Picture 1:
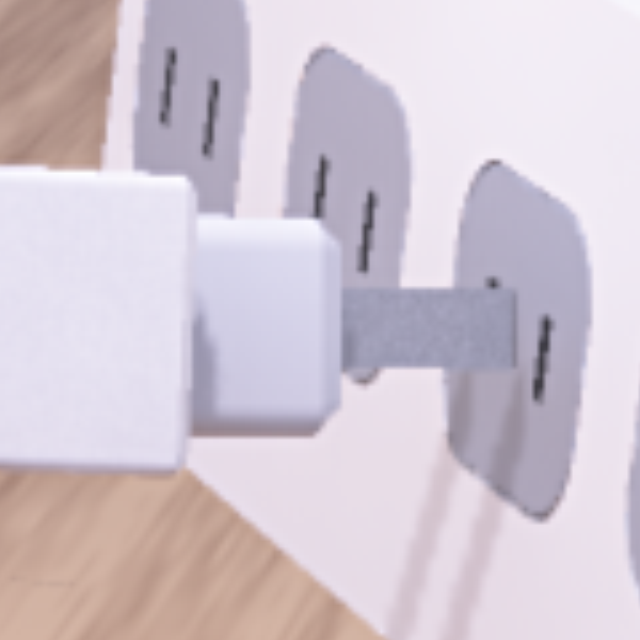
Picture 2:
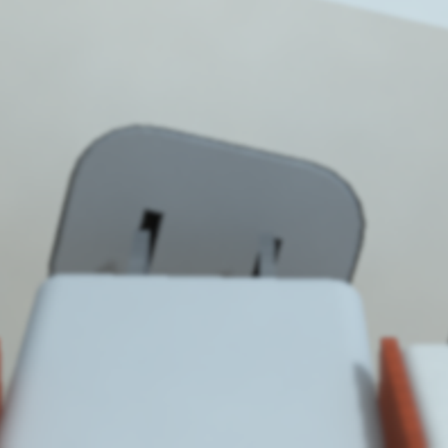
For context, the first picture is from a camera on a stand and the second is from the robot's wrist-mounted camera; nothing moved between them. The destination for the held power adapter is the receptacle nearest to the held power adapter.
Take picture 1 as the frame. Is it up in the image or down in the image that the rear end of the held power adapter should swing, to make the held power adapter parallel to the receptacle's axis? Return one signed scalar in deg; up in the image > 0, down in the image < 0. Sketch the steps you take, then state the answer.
Tip at (488, 329)
20 mm back along its center line: (245, 327)
If it were straight, that would be at (249, 318)
The difference has a component of 9.2 px down in the image
At about 12.8 px/mm, that's 9.2 / 12.8 = 0.7 mm
Its rear end leans asin(0.7 / 20) = 2° that way, so its tip points up in the image
So: 2
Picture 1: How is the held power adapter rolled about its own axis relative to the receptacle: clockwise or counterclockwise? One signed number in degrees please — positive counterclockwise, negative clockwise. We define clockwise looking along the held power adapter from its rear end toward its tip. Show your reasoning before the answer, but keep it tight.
Across its tip, its midline runs from (488, 369) to (489, 289)
Matched to the receptacle, that would run from (485, 367) to (491, 290)
So it's rolled about 14° counterclockwise
So: 14
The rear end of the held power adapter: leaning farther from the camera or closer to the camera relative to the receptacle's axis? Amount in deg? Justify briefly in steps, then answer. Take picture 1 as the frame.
If it were straight, the held power adapter would be seen about 70° from end-on
It's seen about 72° from end-on
Its rear end leans 72 - 70 = 2° farther from the camera, so its tip points closer to the camera
So: Farther, 2 deg
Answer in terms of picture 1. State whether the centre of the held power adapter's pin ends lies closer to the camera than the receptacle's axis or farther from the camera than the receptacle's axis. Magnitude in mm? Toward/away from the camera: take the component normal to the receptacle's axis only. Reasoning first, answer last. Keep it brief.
Picture 1: tip at (488, 329), receptacle at (515, 339)
Picture 2: tip at (204, 257), receptacle at (205, 253)
Let g be the gap along the axis, d the offset away from picture 1's camera, and s the offset downward in picture 1
s ≈ -0.7 mm
In picture 1 it looks 2.1 mm out along the axis: 0.94 g + 0.35 d = 2.1
In picture 2 it looks -0.2 mm across the axis (right is positive): -1.0 d - 0.04 s = -0.2
Solving: g = 2.1 mm, d = 0.2 mm
So: Farther, 0.2 mm
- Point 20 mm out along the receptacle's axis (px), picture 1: (276, 328)
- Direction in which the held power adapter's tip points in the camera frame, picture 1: [0.95, -0.01, 0.31]
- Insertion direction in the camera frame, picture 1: [0.94, 0.02, 0.35]
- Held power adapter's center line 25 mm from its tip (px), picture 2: (195, 410)
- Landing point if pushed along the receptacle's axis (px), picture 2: (203, 247)
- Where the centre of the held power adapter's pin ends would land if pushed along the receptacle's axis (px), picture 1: (514, 330)
